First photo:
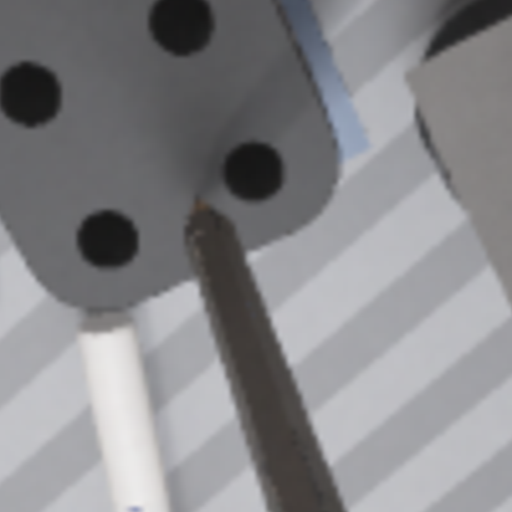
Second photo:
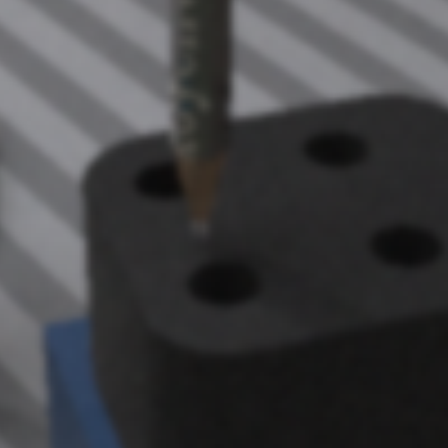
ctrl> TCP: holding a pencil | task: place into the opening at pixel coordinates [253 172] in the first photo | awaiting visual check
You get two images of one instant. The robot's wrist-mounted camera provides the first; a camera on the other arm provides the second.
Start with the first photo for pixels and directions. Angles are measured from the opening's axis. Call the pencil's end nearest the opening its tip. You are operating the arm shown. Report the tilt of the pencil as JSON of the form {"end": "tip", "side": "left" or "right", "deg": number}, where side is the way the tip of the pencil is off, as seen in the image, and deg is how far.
{"end": "tip", "side": "left", "deg": 3.6}

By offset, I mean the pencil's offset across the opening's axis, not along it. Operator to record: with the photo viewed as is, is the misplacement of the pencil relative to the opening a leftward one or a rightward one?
Leftward

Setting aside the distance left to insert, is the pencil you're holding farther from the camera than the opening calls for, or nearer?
Farther

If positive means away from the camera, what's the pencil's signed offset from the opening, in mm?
+2.6 mm

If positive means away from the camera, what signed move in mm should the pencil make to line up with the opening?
-2.6 mm
